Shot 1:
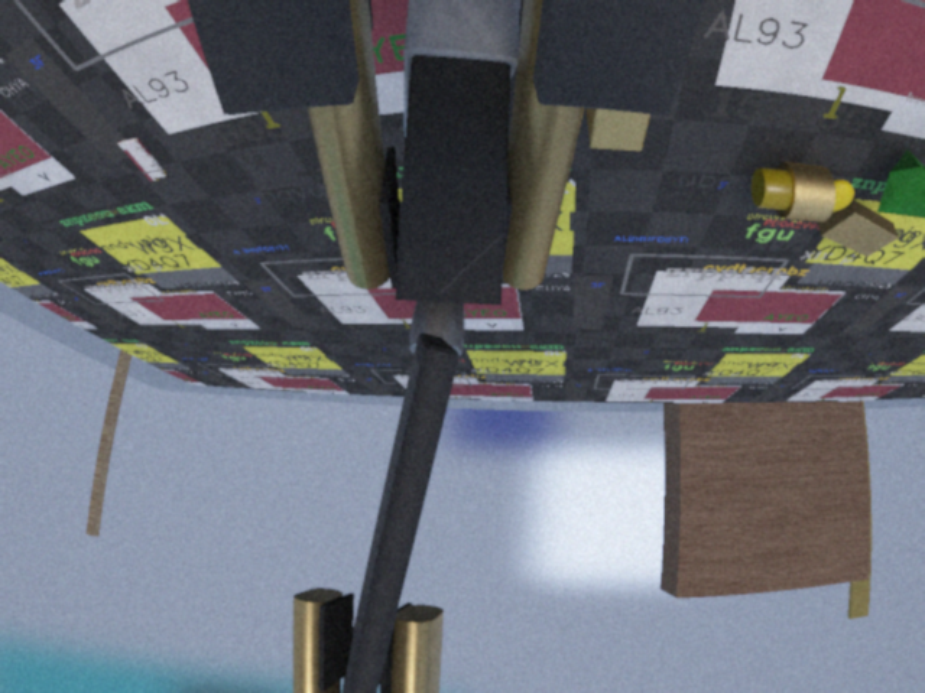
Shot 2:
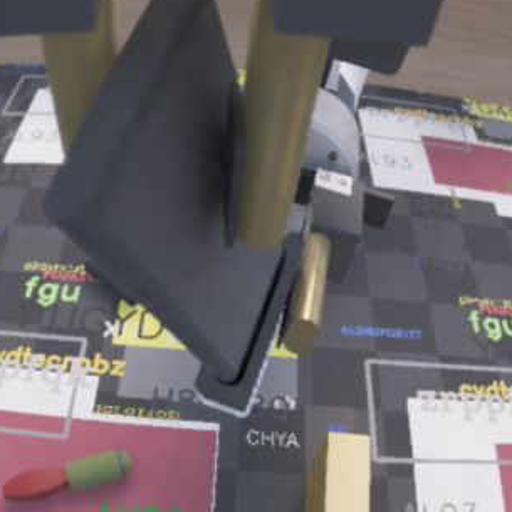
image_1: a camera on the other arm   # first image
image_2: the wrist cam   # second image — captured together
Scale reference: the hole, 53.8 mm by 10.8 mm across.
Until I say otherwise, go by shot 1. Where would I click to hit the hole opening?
[438, 301]
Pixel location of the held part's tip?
[436, 340]
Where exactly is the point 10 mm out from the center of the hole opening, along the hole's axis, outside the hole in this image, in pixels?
[436, 342]
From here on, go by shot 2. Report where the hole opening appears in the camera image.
[251, 312]
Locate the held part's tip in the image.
[250, 310]
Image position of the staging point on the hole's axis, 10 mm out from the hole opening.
[252, 305]
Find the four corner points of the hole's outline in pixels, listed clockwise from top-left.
[262, 238], [290, 248], [239, 389], [209, 378]
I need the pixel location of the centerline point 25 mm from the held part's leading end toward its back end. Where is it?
[237, 285]
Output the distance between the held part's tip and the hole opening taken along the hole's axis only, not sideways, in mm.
10
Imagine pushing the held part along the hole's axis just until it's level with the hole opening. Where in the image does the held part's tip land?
[249, 315]
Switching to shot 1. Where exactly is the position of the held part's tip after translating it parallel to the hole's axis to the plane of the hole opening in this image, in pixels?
[438, 301]
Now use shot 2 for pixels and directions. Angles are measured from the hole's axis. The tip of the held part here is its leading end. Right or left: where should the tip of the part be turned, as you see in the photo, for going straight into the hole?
left
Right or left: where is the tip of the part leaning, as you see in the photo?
right
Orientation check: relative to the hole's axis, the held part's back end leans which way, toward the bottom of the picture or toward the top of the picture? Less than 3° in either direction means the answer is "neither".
up
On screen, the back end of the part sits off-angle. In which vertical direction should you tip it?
Down
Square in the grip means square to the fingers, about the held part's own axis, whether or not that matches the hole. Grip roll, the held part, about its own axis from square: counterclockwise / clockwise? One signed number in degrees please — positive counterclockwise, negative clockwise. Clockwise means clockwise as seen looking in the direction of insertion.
-22.0
